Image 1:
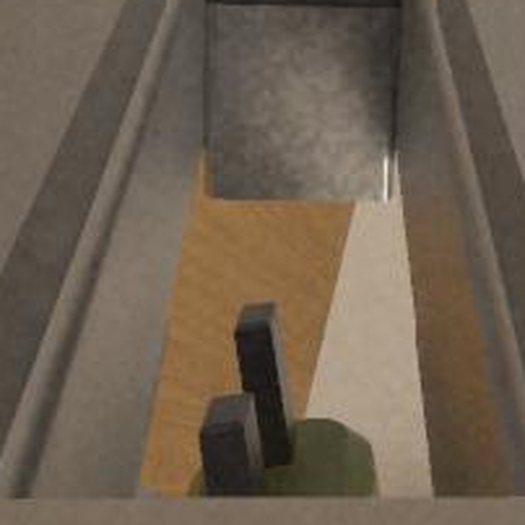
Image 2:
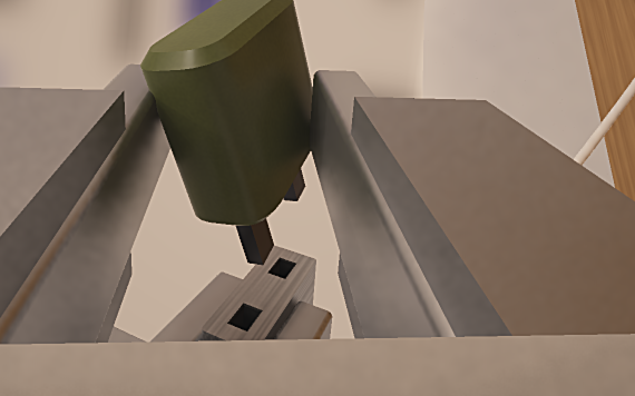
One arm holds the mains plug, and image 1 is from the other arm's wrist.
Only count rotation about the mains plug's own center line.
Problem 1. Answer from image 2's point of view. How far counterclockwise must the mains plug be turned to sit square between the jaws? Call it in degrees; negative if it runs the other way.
+26
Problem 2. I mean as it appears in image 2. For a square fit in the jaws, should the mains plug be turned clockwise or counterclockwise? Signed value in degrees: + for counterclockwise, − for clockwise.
+26
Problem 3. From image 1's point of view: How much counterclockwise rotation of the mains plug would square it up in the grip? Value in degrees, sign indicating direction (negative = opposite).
-26
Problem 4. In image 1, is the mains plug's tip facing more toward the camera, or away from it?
toward
